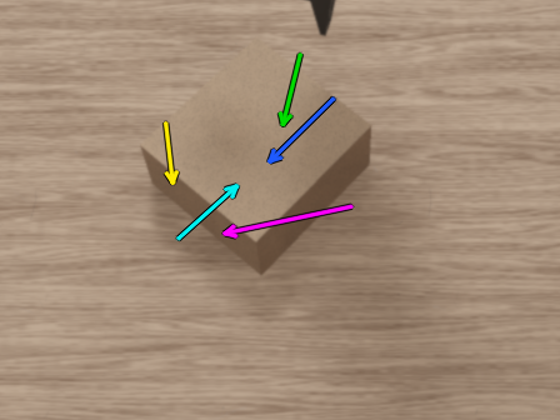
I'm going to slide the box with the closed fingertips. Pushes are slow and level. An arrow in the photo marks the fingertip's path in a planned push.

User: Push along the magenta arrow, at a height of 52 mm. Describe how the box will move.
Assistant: It slides, and turns clockwise by about 20° (seen from above).
